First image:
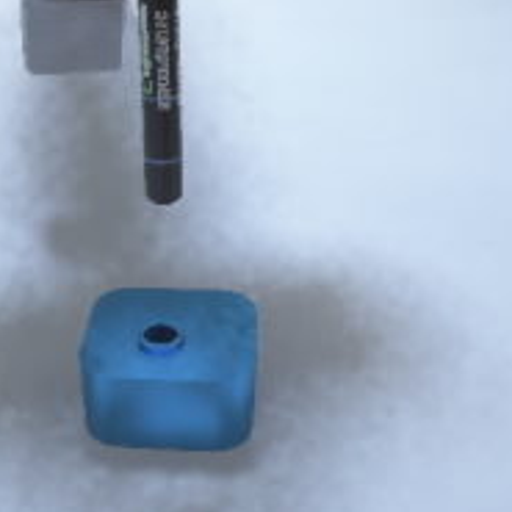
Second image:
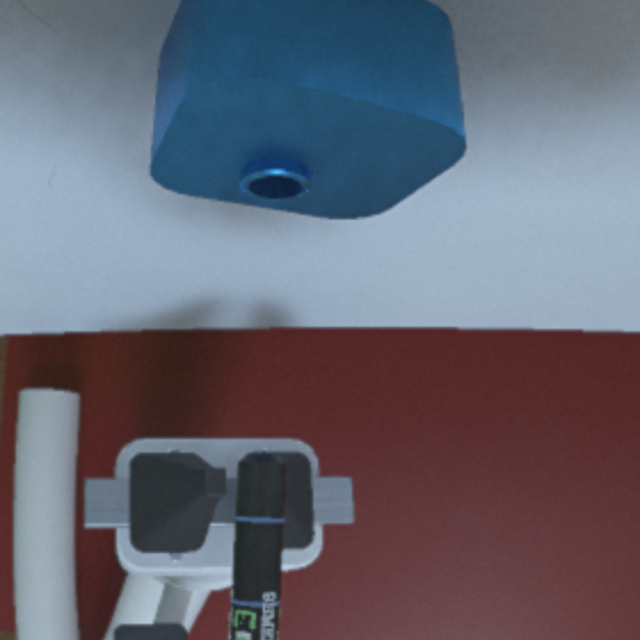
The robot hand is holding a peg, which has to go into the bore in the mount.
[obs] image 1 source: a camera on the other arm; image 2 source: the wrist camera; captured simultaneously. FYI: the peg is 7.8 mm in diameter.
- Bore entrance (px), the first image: [160, 334]
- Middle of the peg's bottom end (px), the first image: [164, 199]
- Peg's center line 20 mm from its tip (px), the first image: [161, 107]
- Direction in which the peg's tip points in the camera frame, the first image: [0.05, 0.89, 0.46]
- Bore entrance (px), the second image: [275, 187]
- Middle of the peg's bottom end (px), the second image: [262, 455]
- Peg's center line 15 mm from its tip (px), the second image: [258, 550]
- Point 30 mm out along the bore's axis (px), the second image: [270, 379]
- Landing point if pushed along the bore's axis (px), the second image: [269, 212]
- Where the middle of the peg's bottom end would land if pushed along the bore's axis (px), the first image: [167, 359]
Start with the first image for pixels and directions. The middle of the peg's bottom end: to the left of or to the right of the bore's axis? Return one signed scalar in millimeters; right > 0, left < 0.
1.6
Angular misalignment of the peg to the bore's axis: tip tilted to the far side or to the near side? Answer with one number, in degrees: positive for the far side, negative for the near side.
0.0
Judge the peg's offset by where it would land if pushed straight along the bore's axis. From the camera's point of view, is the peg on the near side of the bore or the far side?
The near side.
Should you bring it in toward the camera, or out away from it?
Out away from it
